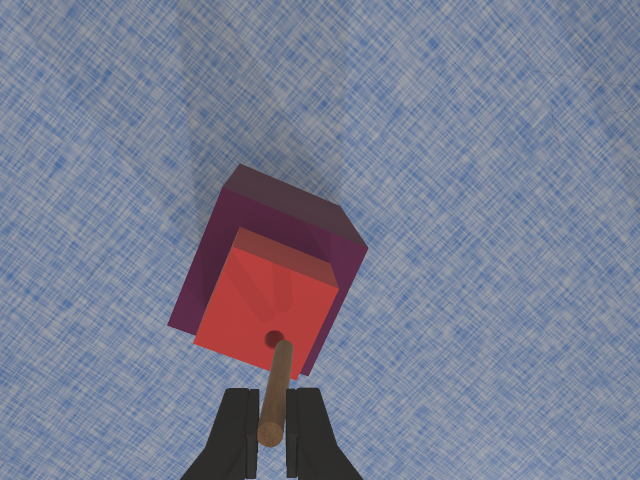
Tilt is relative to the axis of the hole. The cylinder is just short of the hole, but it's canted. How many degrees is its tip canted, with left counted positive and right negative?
-4°
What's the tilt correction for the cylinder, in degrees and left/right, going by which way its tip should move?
4° left
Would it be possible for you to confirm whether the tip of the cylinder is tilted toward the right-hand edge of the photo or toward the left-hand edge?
It is tilted toward the right-hand edge.
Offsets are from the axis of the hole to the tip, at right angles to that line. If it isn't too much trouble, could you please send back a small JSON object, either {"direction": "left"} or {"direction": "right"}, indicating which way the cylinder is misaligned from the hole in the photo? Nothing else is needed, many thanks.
{"direction": "right"}
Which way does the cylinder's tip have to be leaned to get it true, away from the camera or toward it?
Toward
